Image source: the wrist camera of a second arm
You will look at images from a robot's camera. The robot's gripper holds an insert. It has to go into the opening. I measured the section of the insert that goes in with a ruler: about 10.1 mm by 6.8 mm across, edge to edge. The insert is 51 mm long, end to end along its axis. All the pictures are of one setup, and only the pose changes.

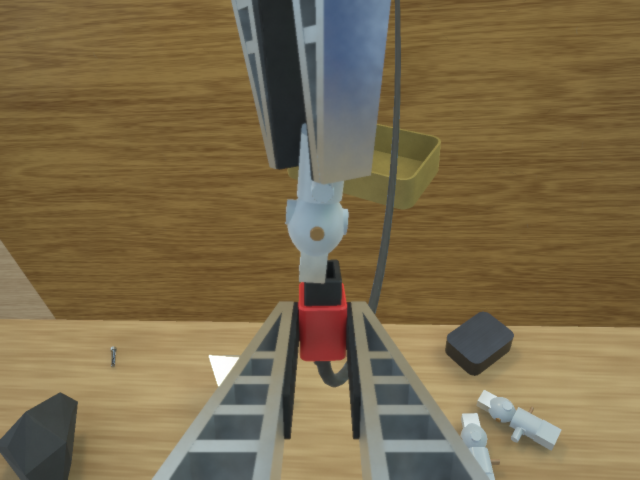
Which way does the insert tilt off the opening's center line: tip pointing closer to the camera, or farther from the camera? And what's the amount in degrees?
Farther, 5.3 degrees

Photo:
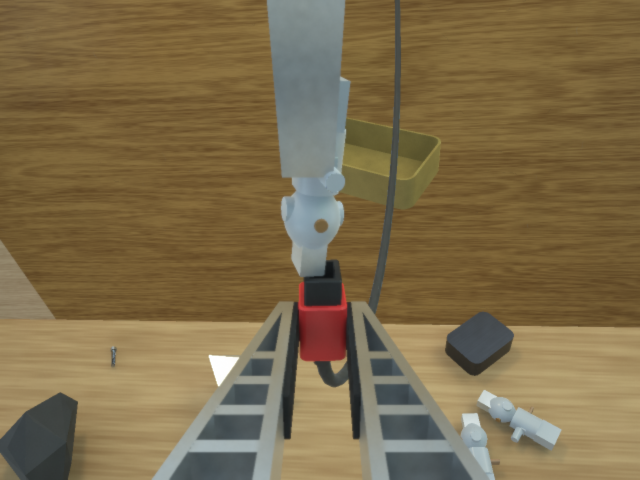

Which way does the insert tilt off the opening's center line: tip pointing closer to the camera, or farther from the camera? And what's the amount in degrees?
Farther, 1.6 degrees

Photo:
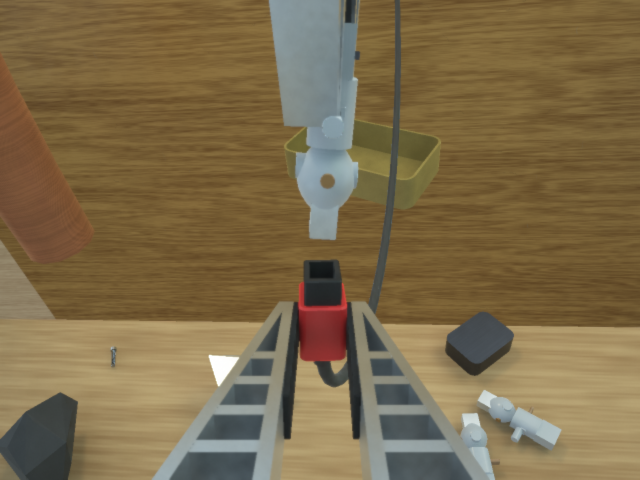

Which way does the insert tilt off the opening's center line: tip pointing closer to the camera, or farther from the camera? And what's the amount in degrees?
Closer, 1.3 degrees

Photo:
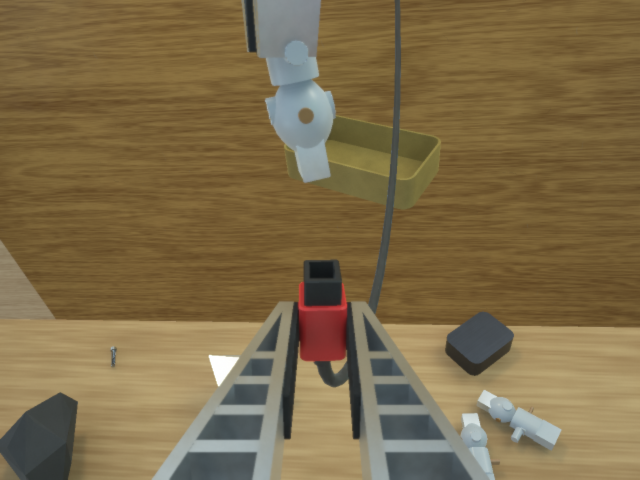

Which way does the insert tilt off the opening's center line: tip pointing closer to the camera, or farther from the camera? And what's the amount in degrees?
Farther, 0.6 degrees
